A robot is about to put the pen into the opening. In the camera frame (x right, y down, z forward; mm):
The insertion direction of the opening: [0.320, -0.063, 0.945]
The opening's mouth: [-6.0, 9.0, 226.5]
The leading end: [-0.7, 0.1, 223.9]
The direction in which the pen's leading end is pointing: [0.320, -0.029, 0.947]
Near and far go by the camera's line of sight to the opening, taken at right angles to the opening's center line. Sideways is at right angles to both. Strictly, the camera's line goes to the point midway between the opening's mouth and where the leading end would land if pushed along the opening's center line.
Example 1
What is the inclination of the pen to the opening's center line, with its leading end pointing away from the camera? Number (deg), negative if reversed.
0

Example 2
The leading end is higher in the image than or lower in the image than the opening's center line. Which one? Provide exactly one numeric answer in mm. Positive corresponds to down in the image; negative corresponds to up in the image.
-7.3

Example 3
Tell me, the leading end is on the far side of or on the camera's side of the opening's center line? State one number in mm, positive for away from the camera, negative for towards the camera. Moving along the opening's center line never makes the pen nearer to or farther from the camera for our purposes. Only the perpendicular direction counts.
-7.7

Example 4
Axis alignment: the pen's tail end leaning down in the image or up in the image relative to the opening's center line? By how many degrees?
2 degrees up
